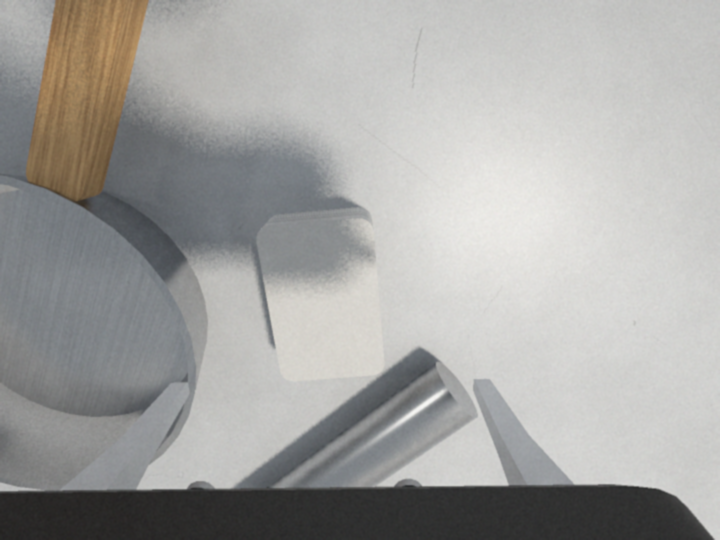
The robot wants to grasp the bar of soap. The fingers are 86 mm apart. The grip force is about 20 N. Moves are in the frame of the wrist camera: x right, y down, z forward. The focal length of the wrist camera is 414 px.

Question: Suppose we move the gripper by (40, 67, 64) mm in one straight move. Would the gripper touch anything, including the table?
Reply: No.
